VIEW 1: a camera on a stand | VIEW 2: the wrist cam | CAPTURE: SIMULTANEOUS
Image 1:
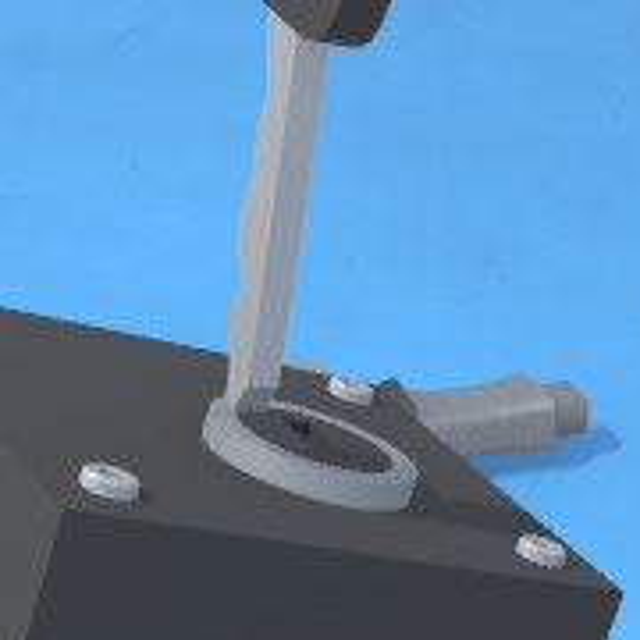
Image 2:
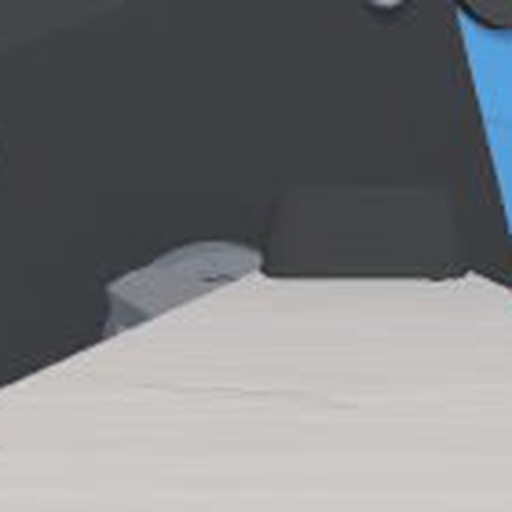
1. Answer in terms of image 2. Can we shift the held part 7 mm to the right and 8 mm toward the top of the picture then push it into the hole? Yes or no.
No. That move goes the wrong way. Tilt the held part's back end 4° to the right and 9° toward the bottom of the picture, pivoting on its leading end. Turn it 7° anticlockwise, as seen from its back end. Move the held part 7 mm to the right and 8 mm toward the bottom of the picture. Then push it straight in.
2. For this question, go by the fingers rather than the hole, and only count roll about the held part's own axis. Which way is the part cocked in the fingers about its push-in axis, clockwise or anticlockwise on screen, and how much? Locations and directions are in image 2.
anticlockwise, 10°
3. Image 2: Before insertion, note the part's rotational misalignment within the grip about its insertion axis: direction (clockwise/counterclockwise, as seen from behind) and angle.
Counterclockwise, 10°
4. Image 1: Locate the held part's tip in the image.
(244, 405)
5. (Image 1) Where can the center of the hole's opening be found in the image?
(315, 439)
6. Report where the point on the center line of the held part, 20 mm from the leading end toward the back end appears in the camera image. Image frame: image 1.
(278, 160)
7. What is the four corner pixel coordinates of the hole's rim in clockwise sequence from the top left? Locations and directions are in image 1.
(281, 419), (311, 424), (350, 459), (320, 454)
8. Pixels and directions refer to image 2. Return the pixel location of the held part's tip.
(145, 283)
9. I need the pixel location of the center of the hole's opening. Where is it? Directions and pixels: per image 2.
(216, 356)
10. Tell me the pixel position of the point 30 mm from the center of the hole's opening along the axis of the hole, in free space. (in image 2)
(382, 507)
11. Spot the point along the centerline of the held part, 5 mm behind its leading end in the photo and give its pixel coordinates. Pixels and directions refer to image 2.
(163, 294)
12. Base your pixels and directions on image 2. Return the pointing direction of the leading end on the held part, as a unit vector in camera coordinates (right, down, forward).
[-0.35, -0.13, 0.93]
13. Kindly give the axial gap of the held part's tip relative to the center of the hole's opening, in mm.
3
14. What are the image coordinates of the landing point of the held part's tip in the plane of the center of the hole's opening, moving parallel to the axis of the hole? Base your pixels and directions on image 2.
(132, 272)
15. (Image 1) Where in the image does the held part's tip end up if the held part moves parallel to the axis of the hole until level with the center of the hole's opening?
(233, 440)
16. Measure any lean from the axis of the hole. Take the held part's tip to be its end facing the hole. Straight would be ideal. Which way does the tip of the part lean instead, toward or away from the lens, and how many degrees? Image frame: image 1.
Away from the lens, 6°
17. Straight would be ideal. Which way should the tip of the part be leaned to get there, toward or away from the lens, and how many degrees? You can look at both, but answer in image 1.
Toward the lens, 6°
